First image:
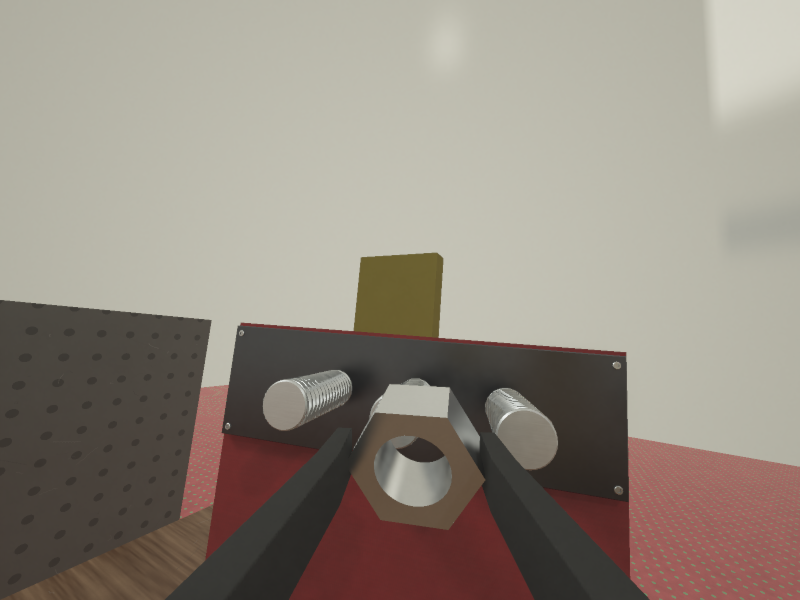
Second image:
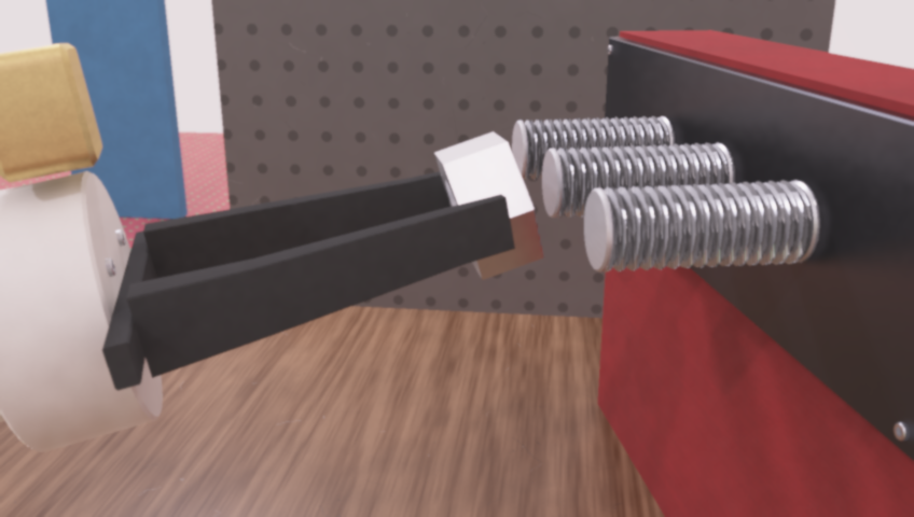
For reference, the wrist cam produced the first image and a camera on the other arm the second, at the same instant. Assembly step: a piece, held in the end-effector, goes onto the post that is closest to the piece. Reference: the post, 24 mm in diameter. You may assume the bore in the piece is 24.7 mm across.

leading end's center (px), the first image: (420, 433)
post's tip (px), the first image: (394, 420)
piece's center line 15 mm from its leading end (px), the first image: (414, 460)
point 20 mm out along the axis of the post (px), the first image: (382, 434)
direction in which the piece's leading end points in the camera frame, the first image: [0.19, -0.17, 0.97]
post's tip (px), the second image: (549, 183)
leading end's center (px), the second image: (518, 193)
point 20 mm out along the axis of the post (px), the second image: (490, 185)
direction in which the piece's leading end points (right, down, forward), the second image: [0.94, -0.34, 0.04]
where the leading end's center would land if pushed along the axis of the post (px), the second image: (559, 192)
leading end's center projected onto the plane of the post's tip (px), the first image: (424, 424)
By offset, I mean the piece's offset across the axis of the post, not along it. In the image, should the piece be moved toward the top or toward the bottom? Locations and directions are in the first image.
Top
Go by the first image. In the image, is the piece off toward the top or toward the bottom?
Bottom
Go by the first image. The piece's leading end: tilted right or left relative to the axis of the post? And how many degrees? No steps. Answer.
0°
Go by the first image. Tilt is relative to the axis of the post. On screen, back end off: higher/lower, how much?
Lower, 18°
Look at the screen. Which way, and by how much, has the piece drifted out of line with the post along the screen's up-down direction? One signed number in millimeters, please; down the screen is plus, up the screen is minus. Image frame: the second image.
+3 mm
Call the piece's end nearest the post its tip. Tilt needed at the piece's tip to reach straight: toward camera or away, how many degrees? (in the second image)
Away, 3°
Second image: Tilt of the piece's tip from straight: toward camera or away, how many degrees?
Toward, 3°
